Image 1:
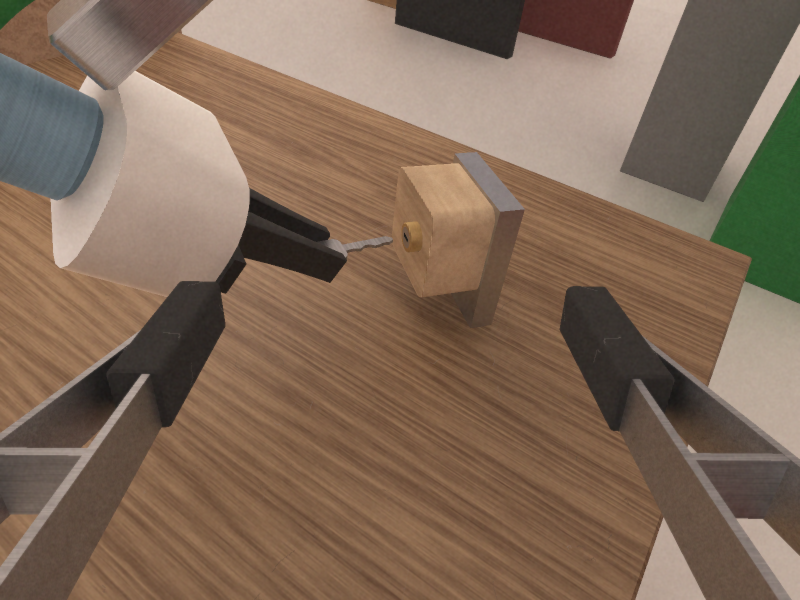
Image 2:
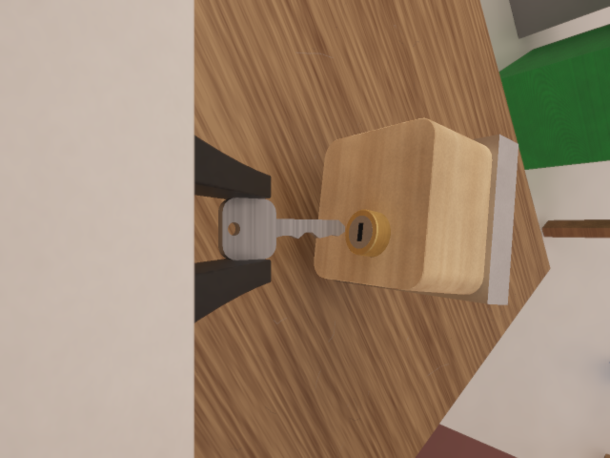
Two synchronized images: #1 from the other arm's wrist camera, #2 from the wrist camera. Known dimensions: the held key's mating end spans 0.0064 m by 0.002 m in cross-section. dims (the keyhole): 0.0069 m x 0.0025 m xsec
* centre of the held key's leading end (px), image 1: (392, 239)
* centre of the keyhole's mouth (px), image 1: (405, 237)
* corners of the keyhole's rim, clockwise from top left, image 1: (404, 232), (408, 239), (407, 242), (403, 235)
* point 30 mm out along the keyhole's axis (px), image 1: (354, 243)
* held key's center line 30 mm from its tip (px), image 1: (342, 249)
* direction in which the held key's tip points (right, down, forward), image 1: [0.90, -0.22, 0.38]
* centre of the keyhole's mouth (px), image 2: (360, 232)
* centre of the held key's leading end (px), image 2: (343, 229)
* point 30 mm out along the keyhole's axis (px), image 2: (294, 220)
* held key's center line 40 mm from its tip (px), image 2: (244, 229)
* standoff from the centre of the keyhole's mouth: 8 mm
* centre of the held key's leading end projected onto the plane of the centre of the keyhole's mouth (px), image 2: (359, 231)
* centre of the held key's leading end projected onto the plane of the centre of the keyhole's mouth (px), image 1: (405, 238)
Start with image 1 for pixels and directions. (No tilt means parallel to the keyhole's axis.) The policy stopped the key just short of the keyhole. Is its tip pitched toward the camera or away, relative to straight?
Its tip is pitched away from the camera.
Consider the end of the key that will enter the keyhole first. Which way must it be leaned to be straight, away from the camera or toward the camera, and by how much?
Toward the camera, 6°
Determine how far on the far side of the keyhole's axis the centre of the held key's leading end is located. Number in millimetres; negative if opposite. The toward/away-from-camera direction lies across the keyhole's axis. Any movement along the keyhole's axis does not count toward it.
0
